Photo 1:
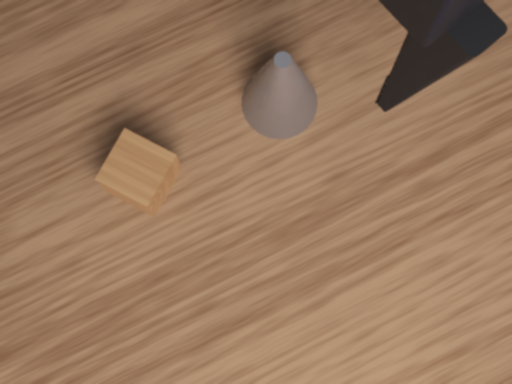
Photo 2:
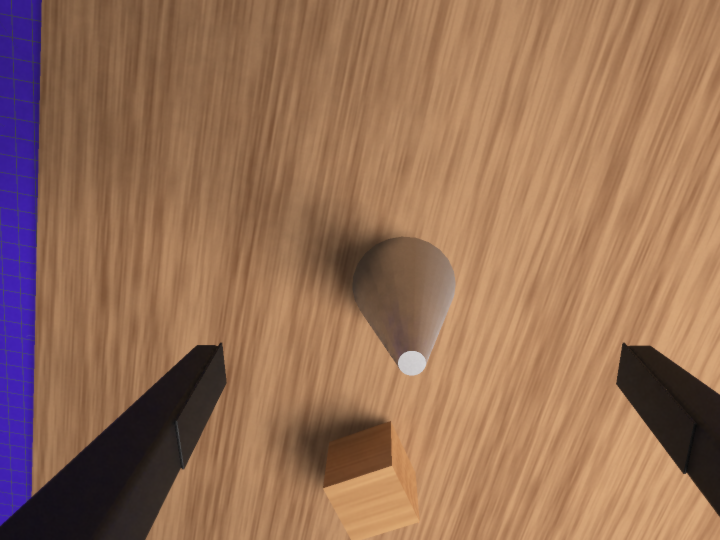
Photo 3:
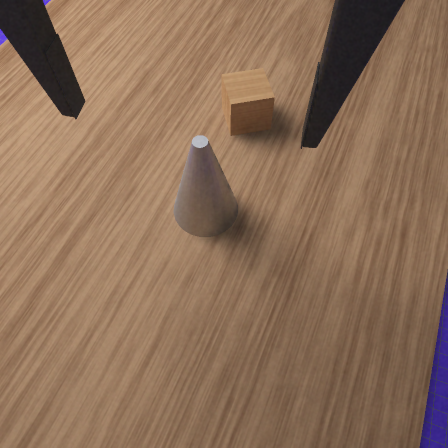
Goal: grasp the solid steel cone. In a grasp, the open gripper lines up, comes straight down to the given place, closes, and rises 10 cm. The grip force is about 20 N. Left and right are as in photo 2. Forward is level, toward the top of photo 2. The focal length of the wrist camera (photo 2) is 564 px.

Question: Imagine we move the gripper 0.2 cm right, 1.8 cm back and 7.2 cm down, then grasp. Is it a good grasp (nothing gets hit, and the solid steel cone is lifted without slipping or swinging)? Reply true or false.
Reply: true

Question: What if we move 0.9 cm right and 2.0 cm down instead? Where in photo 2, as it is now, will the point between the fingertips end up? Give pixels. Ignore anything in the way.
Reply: [444, 330]

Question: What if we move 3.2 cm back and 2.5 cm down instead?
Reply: [410, 412]
